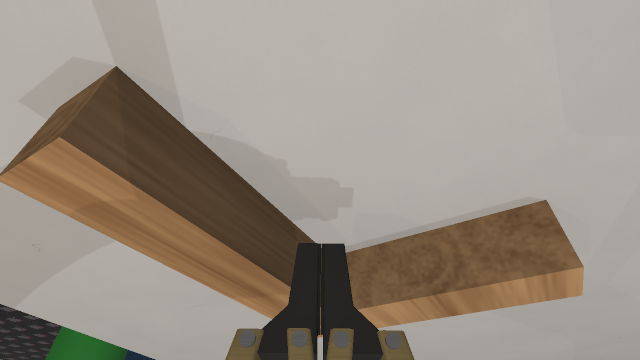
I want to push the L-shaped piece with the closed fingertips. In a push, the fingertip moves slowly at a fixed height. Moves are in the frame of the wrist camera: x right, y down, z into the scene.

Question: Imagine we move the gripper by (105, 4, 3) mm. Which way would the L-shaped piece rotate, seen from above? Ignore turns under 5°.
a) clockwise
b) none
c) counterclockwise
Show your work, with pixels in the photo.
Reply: The push goes from (321, 257) to (587, 266).
In the photo, it goes mostly right.
The center of mass is at (327, 258). Projected to the push's height, it's at (328, 279).
The push's line passes above the center of mass.
Pushing right, above the center of mass, turns it clockwise.
Answer: a

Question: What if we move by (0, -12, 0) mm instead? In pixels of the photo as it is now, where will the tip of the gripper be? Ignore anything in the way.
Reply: (321, 225)

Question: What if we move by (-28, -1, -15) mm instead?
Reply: (239, 264)
